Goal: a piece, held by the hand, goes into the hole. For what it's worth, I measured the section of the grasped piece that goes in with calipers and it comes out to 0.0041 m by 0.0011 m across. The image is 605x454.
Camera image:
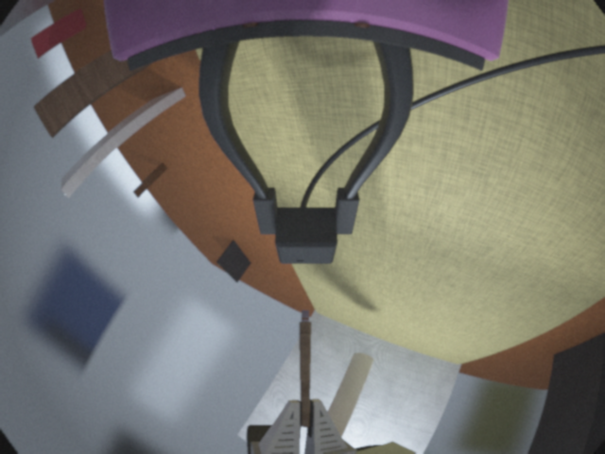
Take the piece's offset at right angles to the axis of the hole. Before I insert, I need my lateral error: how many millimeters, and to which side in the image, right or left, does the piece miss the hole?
3.0 mm, right
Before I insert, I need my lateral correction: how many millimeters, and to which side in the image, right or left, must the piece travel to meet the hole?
3.0 mm, left
